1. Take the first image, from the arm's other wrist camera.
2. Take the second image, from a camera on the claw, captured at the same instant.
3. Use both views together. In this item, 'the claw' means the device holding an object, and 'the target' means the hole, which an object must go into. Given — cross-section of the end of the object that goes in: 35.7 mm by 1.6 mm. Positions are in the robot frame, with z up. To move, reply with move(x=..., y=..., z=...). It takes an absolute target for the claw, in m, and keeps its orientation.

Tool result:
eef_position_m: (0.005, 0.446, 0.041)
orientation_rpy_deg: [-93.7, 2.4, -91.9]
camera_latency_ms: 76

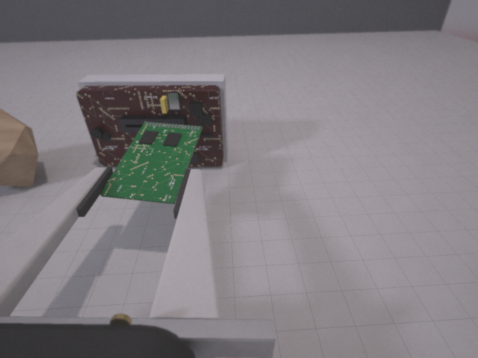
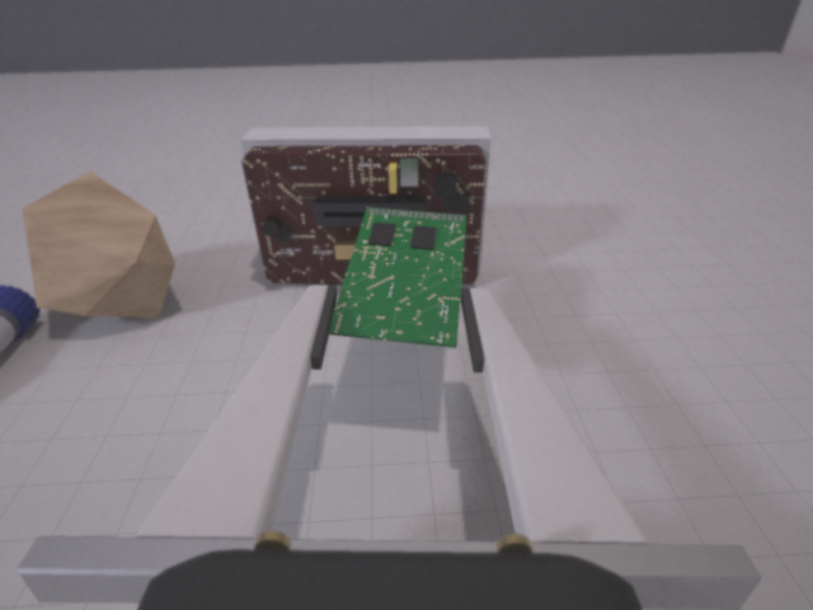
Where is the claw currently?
(0.005, 0.446, 0.041)

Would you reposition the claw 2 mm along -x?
move(x=0.003, y=0.446, z=0.041)
